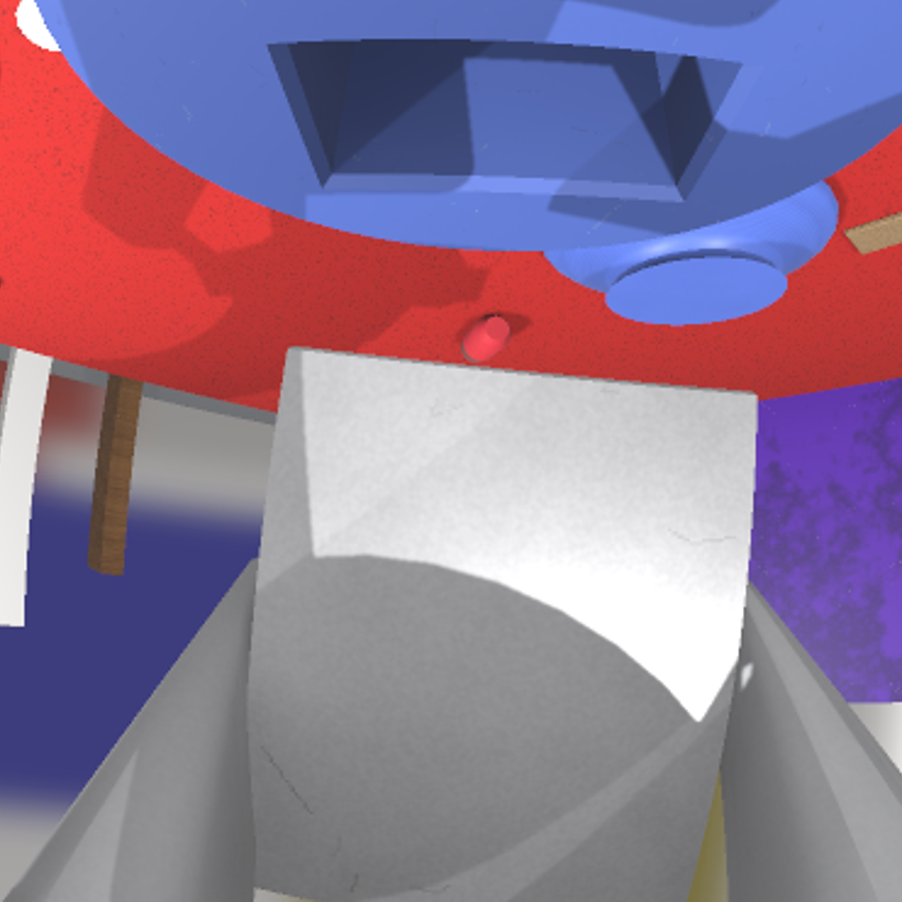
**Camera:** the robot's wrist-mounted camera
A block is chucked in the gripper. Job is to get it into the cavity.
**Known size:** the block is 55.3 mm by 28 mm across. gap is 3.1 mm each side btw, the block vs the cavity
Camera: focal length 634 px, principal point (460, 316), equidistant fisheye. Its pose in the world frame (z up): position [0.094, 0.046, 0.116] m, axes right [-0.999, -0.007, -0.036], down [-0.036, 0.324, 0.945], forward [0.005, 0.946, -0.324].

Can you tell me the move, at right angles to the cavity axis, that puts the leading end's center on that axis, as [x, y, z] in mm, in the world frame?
[1.3, -4.6, 0.0]

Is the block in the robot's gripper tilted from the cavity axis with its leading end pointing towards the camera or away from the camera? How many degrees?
Towards, 3°

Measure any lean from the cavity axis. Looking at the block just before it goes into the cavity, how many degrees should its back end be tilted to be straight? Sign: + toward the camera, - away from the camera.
+3°

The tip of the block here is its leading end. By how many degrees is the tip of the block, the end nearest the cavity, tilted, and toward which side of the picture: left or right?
4° to the right

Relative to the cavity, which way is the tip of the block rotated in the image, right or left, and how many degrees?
Right, 4 degrees

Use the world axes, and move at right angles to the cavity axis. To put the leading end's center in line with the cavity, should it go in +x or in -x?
+x

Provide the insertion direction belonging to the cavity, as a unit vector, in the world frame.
[0.00, 0.00, -1.00]

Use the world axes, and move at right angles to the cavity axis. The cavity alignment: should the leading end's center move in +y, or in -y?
-y

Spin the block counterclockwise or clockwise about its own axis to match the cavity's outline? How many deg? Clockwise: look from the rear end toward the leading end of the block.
Counterclockwise, 1°

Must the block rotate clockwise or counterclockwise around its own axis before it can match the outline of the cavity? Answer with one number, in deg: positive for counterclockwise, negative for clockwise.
+1

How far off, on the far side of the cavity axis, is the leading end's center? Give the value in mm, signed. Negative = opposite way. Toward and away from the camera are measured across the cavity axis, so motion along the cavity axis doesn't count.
+5

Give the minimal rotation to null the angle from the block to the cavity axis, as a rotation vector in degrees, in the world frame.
[3, -4, 0]
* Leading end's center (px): (518, 390)
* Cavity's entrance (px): (512, 129)
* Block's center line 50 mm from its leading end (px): (479, 752)
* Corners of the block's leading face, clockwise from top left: (293, 345), (751, 391), (677, 418), (335, 384)
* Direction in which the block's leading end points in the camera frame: [0.10, -0.96, 0.27]
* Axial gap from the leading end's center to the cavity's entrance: 38 mm
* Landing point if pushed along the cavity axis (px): (518, 146)
